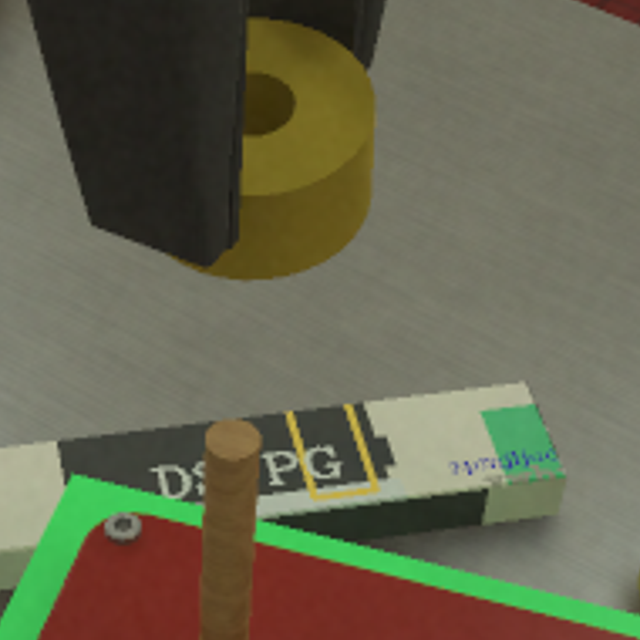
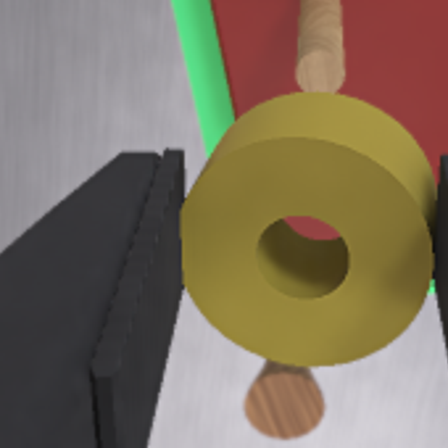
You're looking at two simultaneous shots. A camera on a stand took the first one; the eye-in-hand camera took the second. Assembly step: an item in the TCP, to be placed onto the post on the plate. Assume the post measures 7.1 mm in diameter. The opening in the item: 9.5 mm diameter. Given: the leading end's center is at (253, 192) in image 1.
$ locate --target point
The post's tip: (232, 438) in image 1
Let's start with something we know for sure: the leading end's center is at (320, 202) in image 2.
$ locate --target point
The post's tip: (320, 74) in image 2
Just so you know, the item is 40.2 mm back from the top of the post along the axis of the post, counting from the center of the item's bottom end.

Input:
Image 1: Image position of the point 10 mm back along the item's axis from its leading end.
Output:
(250, 125)
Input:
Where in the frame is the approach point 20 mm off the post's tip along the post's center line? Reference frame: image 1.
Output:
(238, 323)
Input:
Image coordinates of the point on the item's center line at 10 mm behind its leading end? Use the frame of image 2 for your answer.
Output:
(306, 243)
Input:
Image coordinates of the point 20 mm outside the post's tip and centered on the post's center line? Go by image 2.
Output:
(320, 125)
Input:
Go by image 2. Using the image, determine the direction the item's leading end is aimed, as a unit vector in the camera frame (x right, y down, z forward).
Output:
[0.14, -0.44, 0.89]
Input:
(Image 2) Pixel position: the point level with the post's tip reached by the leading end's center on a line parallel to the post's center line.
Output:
(320, 81)
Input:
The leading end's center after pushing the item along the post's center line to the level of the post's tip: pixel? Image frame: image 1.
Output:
(240, 441)
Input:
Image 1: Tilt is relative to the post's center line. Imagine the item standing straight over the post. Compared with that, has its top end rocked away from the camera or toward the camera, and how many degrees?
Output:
Toward the camera, 7 degrees.
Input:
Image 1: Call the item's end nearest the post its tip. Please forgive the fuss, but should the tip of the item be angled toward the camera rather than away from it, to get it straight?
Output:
Yes
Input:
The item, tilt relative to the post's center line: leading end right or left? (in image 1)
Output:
right
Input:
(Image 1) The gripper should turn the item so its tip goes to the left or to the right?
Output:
So the tip goes to the left.
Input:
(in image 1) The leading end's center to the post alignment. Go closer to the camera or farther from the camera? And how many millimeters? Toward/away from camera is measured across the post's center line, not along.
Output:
farther, 0.5 mm
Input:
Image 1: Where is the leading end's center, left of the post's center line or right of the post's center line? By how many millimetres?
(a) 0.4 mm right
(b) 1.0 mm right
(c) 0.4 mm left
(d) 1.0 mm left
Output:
b
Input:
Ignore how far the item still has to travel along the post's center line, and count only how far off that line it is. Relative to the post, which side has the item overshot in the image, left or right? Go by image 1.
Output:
Right
